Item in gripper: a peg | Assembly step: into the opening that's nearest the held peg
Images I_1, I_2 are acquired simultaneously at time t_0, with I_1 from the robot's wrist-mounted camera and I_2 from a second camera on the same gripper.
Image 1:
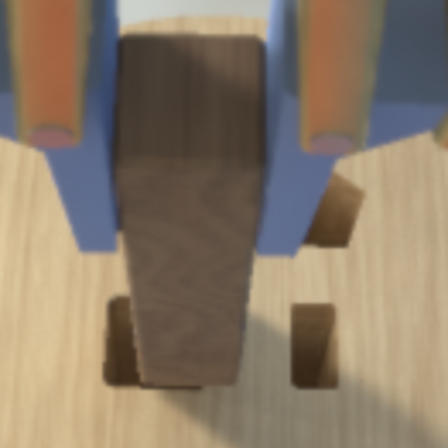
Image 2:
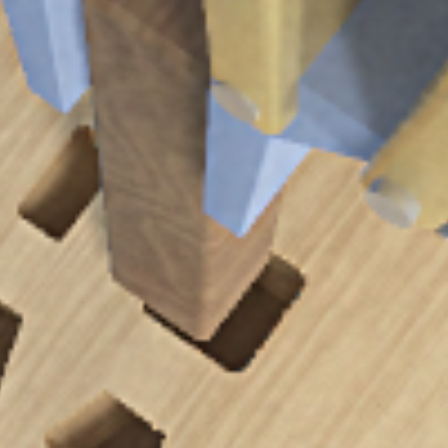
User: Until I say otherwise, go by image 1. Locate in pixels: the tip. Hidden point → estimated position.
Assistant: [190, 339]

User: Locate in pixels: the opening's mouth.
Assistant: [157, 341]

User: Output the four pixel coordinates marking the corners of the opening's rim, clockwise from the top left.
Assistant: [108, 295], [208, 297], [206, 389], [104, 386]

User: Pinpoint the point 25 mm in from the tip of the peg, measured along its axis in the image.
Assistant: [190, 293]

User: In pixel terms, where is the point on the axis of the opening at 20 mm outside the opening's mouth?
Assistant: [156, 289]

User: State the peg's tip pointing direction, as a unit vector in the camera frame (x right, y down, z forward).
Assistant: [-0.01, 0.27, 0.96]

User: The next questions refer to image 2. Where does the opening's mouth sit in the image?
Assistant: [223, 291]

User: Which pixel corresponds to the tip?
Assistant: [190, 266]

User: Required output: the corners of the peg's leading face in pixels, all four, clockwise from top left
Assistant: [179, 195], [265, 255], [202, 338], [115, 276]

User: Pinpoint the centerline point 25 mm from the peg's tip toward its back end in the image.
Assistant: [193, 210]

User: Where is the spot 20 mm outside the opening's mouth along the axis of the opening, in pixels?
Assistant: [214, 266]

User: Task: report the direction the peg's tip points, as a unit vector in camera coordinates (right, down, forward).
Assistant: [-0.04, 0.26, 0.96]

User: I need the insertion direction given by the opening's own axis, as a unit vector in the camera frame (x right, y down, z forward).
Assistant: [0.06, 0.15, 0.99]

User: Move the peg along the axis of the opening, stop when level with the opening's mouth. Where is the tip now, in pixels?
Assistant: [191, 267]

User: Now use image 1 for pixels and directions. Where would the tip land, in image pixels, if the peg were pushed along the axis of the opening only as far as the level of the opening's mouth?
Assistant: [190, 342]

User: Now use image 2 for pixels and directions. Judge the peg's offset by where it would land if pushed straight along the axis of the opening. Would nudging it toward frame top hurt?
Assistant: Yes

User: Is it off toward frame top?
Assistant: Yes

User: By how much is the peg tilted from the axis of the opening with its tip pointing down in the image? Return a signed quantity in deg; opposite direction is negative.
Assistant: 6

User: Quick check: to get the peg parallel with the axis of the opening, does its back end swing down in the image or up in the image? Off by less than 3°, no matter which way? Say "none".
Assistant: Down

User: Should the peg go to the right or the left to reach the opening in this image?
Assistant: The right

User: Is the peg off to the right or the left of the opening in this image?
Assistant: The left

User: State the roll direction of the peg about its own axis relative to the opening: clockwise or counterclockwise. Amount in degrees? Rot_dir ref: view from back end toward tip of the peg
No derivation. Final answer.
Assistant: 0°

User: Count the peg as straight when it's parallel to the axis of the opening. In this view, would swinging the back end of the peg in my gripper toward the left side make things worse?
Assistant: No
